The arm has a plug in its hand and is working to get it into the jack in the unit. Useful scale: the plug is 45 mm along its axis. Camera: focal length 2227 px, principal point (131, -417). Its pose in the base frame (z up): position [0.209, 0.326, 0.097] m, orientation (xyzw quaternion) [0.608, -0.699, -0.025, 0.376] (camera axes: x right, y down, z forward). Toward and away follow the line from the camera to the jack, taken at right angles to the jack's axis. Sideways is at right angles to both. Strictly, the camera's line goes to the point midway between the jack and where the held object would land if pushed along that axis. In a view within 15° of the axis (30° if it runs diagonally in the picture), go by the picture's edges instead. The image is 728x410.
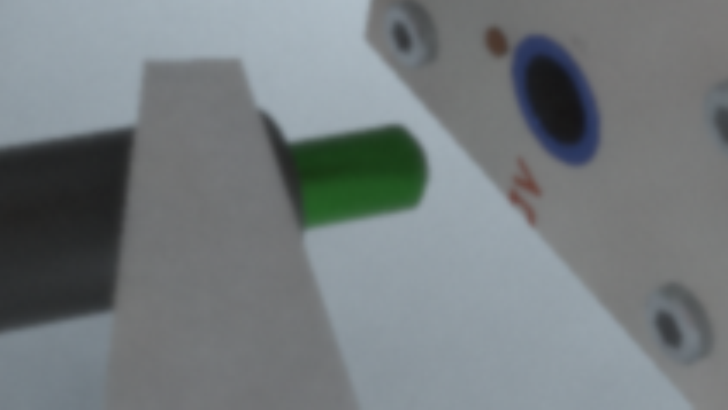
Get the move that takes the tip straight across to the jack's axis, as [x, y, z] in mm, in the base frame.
[5.2, -0.3, 3.2]

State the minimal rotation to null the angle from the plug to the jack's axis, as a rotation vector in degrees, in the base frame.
[7, 0, 8]

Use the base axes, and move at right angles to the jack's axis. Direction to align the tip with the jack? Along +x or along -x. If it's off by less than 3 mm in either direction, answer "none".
+x

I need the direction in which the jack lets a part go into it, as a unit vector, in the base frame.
[-0.05, -1.00, 0.00]

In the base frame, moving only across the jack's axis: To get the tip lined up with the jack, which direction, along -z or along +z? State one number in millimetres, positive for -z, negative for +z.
-3

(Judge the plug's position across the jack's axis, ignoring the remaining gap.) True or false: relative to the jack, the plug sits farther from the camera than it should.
True

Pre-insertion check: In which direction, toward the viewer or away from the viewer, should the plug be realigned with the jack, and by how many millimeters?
Toward the viewer, 6 mm

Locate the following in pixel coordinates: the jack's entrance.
(555, 100)

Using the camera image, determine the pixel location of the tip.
(413, 164)

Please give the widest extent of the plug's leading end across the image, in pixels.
62

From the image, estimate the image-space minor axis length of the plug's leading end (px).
30

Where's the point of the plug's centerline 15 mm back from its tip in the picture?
(205, 202)

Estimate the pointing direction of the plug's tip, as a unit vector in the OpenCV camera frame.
[0.90, -0.04, 0.43]

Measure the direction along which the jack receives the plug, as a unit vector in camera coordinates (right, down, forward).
[0.87, -0.22, 0.45]

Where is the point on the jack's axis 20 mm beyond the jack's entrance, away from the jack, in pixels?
(293, 207)

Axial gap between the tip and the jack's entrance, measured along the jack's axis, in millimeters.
8 mm

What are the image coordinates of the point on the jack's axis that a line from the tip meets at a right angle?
(455, 141)

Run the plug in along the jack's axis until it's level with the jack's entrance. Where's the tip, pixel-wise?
(510, 124)

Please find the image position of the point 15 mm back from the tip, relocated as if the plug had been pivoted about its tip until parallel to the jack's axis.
(215, 246)
